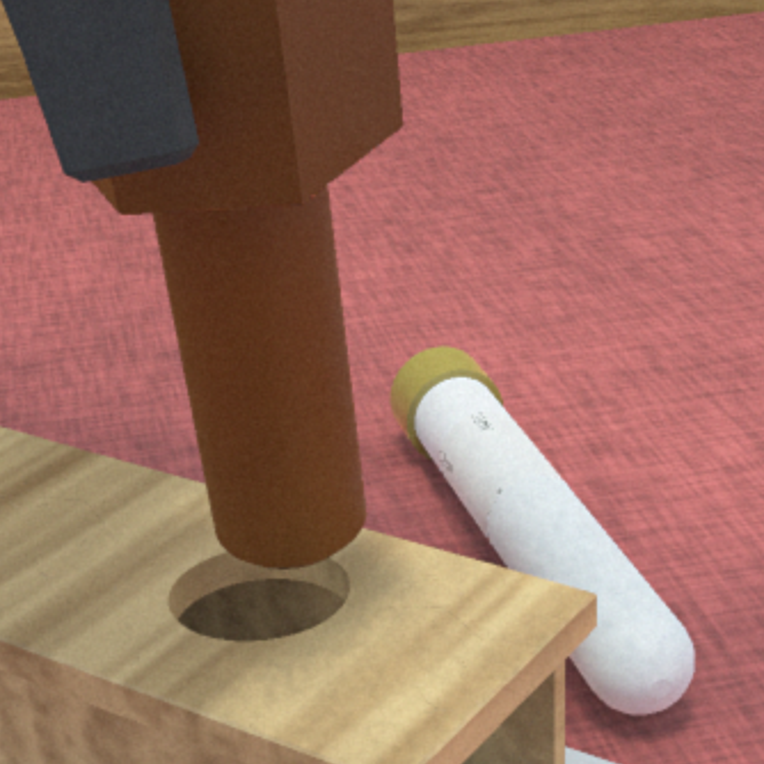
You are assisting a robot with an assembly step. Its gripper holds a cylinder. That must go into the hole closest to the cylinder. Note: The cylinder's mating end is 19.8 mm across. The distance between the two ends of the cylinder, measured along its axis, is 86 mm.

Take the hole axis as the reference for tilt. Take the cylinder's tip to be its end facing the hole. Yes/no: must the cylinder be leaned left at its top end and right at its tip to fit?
no
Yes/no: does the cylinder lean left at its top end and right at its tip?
yes
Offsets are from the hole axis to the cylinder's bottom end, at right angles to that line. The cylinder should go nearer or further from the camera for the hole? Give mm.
Nearer, 3.3 mm.
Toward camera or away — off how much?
3.3 mm away from the camera.
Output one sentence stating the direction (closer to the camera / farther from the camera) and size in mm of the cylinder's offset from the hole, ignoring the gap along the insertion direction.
The cylinder is 3.3 mm farther from the camera.
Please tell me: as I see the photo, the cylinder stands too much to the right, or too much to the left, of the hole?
Too much to the right
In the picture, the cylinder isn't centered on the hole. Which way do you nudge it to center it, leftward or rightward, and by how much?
Leftward, 5.1 mm
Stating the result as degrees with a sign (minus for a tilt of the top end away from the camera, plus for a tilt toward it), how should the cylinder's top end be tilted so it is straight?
-9°
